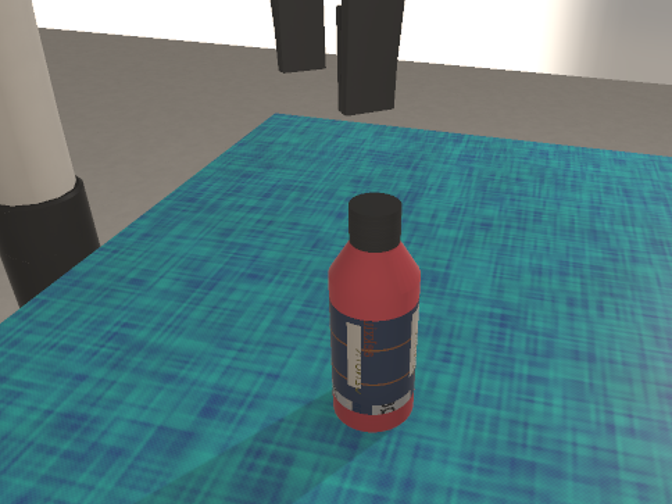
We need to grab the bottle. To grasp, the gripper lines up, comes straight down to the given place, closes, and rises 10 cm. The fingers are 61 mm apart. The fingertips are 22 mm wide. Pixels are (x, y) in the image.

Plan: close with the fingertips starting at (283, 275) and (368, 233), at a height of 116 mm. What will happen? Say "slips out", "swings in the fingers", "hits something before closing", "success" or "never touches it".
hits something before closing
